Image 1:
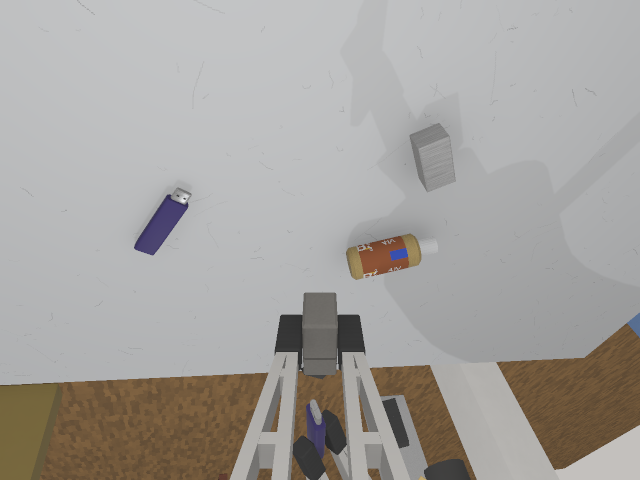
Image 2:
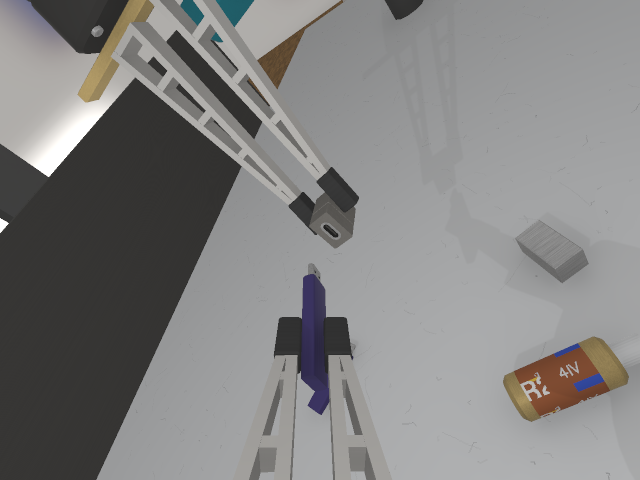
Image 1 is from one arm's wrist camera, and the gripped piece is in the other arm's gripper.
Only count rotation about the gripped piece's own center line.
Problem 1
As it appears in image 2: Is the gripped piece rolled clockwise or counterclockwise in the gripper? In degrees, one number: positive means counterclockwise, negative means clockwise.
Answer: +25
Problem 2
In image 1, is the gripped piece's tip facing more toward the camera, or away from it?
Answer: toward
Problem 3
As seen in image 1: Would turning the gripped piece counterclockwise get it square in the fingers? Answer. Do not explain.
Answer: yes
